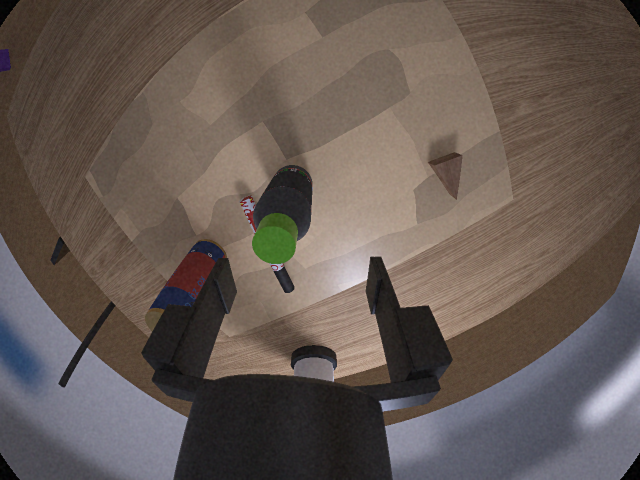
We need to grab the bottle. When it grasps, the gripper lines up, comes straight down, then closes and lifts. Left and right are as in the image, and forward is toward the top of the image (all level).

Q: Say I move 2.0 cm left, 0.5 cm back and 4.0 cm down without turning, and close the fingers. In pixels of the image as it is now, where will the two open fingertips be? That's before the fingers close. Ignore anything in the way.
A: [224, 243] and [326, 242]

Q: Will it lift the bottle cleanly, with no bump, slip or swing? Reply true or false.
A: true
